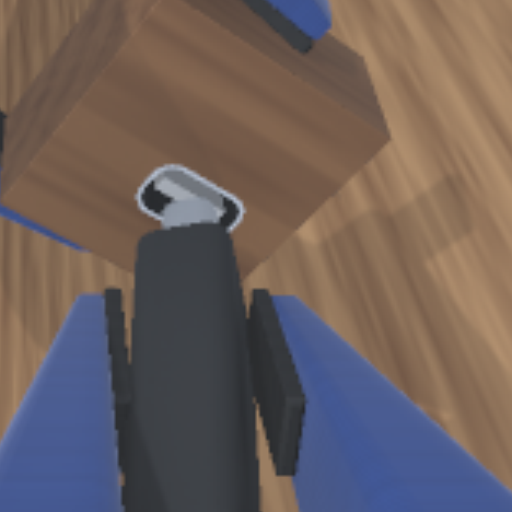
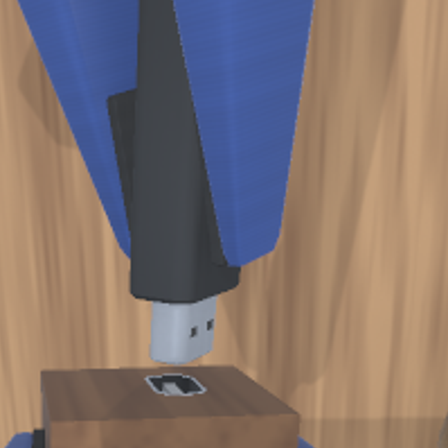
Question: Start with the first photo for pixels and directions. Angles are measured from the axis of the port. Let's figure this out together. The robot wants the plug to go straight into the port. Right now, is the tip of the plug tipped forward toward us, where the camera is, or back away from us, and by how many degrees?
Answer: Back away from us, 3 degrees.

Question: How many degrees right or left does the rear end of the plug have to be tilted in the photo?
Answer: 4° right.

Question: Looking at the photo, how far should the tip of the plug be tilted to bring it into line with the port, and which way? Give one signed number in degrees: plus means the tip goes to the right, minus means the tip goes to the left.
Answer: -4°

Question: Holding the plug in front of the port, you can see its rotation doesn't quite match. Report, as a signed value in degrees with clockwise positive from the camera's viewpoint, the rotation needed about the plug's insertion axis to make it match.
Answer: -41 degrees

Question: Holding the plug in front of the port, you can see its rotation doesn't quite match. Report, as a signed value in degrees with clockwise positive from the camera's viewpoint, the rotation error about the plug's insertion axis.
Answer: +41 degrees

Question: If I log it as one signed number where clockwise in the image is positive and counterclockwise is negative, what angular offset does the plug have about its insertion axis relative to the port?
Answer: 41°

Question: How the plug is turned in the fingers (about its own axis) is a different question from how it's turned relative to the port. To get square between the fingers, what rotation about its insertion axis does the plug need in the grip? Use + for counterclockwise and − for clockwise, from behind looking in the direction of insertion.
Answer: -16°

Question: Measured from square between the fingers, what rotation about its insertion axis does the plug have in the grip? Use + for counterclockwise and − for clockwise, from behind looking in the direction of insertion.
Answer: 16°

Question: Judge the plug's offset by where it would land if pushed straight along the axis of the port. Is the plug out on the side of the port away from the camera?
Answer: Yes

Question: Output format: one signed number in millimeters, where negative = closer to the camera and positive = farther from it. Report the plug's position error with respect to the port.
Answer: 1.5

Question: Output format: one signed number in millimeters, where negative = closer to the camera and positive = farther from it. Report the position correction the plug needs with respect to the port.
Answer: -1.5
